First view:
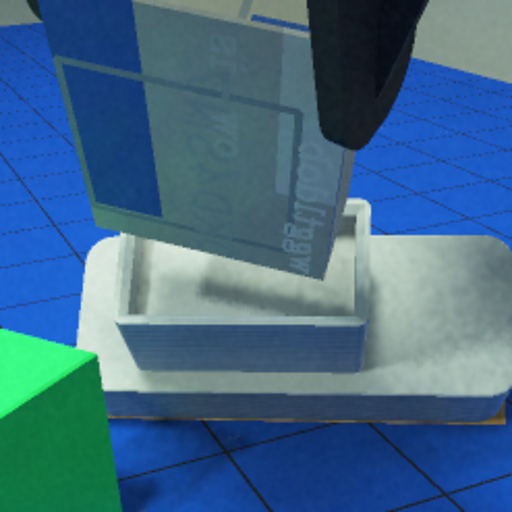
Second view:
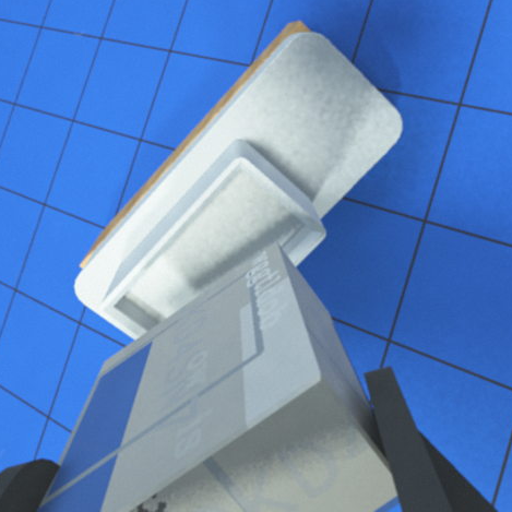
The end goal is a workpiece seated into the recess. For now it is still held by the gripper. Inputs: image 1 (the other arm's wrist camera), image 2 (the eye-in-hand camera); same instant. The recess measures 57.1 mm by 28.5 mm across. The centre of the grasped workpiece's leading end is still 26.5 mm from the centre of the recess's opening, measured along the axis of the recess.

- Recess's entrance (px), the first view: [242, 260]
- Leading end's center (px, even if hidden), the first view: [223, 213]
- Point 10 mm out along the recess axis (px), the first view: [238, 238]
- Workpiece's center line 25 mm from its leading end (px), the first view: [219, 127]
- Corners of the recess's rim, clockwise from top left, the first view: [135, 212], [357, 210], [355, 312], [125, 311]
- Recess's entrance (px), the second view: [212, 271]
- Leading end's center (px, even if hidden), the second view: [217, 335]
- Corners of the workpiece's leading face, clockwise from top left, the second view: [108, 360], [276, 243], [324, 310], [162, 422]
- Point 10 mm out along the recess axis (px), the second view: [210, 288]
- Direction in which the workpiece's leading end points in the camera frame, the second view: [-0.09, -0.17, 0.98]
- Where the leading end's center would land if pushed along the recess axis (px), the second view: [219, 284]
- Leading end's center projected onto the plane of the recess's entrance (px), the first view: [234, 276]
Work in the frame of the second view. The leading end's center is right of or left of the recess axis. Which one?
Right
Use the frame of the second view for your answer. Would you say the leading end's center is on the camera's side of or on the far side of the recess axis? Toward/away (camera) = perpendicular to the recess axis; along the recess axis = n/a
Far side
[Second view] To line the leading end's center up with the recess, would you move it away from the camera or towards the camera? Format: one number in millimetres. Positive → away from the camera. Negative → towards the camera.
-4.1
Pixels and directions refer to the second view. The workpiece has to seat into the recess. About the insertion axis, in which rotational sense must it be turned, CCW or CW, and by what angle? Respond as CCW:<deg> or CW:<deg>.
CCW:13
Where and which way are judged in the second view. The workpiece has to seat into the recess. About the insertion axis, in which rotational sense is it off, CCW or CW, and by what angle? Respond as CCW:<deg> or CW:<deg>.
CW:13
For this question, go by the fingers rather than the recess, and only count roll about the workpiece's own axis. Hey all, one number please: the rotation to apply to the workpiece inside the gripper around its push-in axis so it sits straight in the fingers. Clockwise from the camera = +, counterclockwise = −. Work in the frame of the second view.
18°
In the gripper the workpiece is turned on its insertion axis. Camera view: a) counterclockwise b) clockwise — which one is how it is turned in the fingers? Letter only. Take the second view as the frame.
a
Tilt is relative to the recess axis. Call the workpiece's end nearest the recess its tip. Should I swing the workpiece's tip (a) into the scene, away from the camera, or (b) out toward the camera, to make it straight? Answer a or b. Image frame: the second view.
b
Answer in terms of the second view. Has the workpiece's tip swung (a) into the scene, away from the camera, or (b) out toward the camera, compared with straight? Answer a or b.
a
